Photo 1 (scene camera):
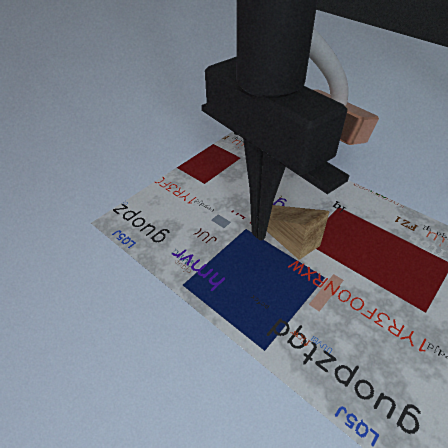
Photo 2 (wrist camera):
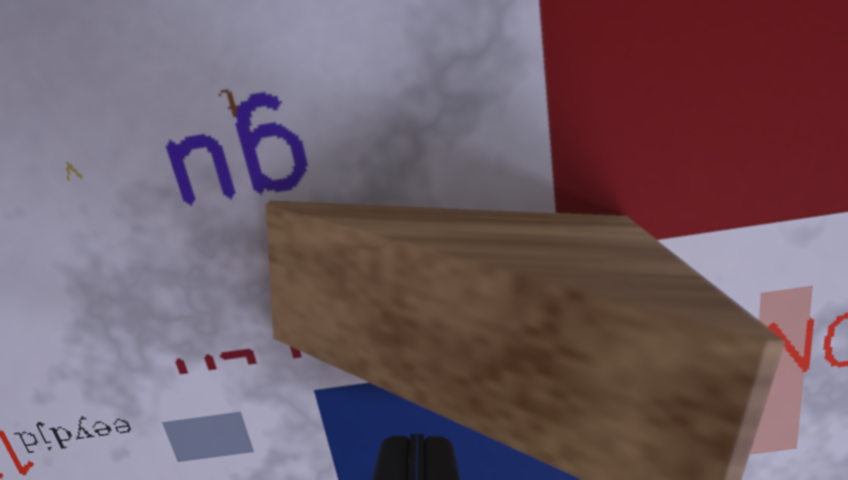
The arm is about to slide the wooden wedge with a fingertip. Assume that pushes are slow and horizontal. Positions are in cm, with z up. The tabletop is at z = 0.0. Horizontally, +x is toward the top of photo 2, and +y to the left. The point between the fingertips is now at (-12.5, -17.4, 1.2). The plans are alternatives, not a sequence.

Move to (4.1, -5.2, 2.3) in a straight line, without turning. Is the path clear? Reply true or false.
false

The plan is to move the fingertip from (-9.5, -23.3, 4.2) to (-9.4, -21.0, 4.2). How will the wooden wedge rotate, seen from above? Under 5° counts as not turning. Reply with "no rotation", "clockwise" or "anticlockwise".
no rotation

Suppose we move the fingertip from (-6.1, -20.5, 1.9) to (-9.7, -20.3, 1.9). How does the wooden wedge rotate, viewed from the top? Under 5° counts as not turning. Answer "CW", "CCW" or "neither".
CW

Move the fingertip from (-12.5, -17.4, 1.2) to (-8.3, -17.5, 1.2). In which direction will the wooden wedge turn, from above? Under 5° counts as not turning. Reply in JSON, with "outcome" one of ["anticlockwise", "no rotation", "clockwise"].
{"outcome": "clockwise"}

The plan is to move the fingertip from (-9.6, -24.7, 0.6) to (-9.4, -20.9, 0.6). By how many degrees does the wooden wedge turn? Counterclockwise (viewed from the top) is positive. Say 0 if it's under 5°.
0

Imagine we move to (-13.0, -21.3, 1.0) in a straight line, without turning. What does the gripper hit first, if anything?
Nothing

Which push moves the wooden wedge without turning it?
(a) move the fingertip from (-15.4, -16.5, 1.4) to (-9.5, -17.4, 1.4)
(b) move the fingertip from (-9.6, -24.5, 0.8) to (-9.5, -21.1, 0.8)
(b)

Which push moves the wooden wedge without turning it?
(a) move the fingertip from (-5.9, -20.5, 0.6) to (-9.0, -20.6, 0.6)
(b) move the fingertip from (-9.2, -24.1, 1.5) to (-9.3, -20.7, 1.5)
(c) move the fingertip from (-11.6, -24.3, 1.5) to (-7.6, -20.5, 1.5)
(b)

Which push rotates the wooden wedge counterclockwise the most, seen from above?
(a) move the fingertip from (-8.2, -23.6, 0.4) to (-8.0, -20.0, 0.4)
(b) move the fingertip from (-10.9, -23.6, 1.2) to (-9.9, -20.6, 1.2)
(a)
